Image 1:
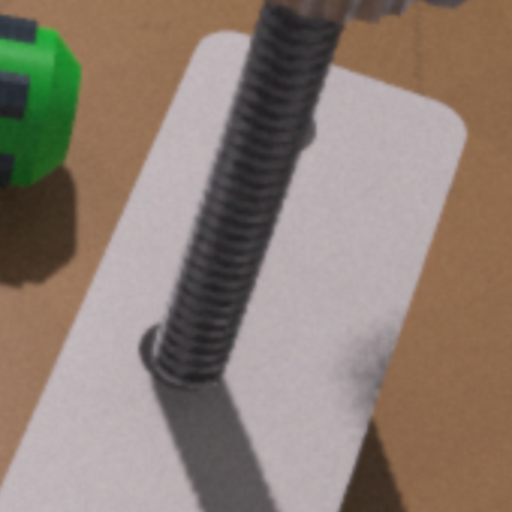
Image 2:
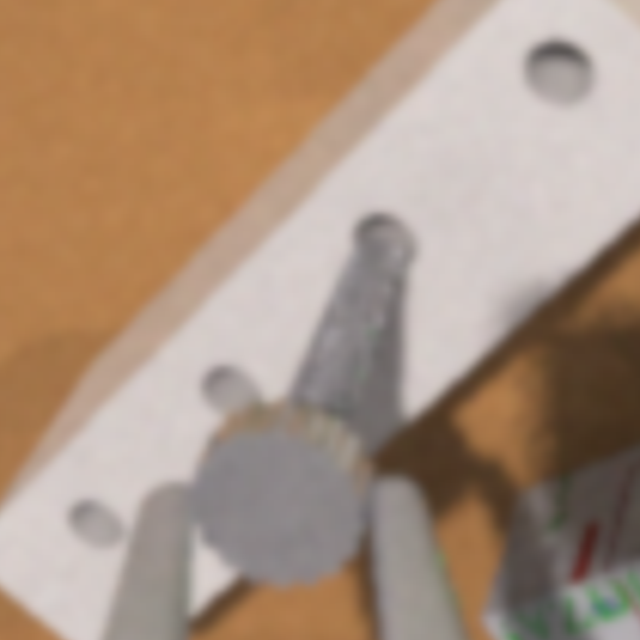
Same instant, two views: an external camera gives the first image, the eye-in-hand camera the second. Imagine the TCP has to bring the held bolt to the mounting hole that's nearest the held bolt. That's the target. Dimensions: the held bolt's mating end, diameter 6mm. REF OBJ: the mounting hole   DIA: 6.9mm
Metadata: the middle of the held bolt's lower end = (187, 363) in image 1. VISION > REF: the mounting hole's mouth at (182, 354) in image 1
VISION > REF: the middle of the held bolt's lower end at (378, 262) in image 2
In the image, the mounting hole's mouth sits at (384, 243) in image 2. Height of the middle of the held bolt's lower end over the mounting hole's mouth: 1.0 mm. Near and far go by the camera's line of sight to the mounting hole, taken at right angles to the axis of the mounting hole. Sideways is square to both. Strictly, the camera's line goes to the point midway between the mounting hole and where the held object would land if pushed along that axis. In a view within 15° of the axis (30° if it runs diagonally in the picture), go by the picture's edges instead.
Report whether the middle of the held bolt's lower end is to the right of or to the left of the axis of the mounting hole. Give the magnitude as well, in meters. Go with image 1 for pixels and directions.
right, 0.0006 m

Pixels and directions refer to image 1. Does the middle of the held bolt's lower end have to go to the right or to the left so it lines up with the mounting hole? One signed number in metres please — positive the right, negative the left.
-0.0006

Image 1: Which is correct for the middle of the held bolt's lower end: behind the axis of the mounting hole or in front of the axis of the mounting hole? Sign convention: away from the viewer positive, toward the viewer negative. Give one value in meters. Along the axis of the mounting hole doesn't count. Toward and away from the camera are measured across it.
-0.0016

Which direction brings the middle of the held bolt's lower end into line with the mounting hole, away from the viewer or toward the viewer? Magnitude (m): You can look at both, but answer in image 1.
away, 0.0016 m

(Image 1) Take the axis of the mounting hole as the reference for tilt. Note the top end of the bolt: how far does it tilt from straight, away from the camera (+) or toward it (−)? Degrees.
8°

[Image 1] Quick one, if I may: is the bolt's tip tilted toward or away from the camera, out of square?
Toward
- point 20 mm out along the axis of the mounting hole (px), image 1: (236, 189)
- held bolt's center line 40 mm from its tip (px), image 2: (289, 477)
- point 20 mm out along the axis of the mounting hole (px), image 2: (328, 358)
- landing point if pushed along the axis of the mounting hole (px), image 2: (380, 256)
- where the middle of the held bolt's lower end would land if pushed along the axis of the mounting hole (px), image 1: (184, 371)

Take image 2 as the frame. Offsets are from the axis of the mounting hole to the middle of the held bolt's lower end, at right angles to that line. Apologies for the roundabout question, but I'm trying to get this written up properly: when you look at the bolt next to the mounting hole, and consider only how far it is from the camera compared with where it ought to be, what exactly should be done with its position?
Move it closer to the camera
